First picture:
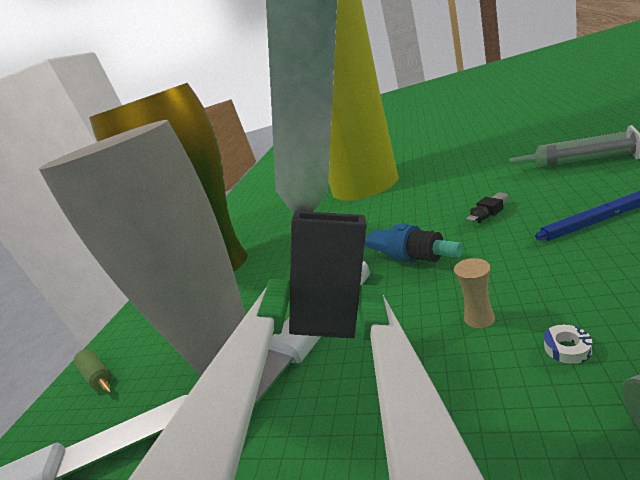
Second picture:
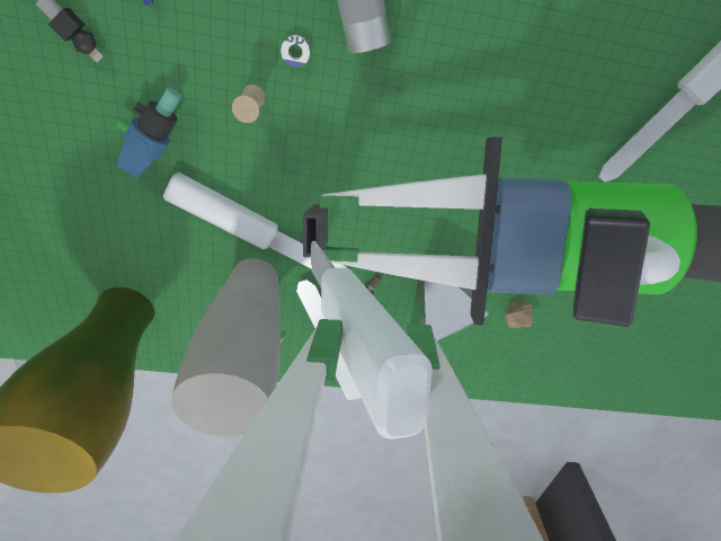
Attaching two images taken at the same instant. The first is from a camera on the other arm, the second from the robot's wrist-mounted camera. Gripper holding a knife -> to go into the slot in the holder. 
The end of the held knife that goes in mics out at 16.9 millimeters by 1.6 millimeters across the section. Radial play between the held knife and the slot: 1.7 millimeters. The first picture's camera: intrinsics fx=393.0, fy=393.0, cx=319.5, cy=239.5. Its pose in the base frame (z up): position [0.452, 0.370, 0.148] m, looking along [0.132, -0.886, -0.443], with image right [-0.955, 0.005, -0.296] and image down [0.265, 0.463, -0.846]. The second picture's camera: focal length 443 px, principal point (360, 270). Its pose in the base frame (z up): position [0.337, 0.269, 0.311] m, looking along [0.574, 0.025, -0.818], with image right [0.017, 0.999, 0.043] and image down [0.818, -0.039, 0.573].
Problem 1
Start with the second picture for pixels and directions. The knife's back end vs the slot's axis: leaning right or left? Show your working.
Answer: Tip at (311, 253)
50 mm back along its center line: (327, 277)
If it were straight, that would be at (296, 277)
The difference has a component of 29.8 px right
At about 2.17 px/mm, that's 29.8 / 2.17 = 13.7 mm
Its back end leans asin(13.7 / 50) = 16° that way, so its tip points left
So: right
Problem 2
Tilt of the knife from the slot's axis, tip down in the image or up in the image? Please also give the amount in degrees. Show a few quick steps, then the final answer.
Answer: Tip at (311, 253)
50 mm back along its center line: (327, 277)
If it were straight, that would be at (296, 277)
The difference has a component of 1.2 px down in the image
At about 2.1 px/mm, that's 1.2 / 2.1 = 0.6 mm
Its back end leans asin(0.6 / 50) = 1° that way, so its tip points up in the image
So: up, 1°
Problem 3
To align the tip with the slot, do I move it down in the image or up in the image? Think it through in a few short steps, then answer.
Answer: Tip at (311, 253), slot at (311, 236)
Gap along the axis ≈ 1.8 mm
Pushed straight in, it lands at (311, 252)
Its miss has a component of 16.3 px down in the image
Scale that way ≈ 1.73 px/mm
Offset = 16.3 / 1.73 = 9.4 mm
So: up
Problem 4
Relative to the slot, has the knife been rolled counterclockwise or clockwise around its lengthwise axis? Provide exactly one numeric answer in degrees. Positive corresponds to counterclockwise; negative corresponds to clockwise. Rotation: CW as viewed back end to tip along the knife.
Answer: -1
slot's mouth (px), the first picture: (329, 217)
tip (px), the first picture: (301, 210)
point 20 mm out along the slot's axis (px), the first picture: (332, 158)
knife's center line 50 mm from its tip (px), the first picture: (301, 52)
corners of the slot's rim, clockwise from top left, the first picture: (299, 212), (358, 216), (359, 221), (298, 218)
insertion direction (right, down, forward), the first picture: [-0.05, 0.91, 0.41]
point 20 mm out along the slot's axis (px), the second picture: (306, 243)
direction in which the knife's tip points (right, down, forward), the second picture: [-0.25, -0.26, 0.93]
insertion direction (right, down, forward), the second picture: [0.03, -0.26, 0.97]
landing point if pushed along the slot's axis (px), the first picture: (301, 215)
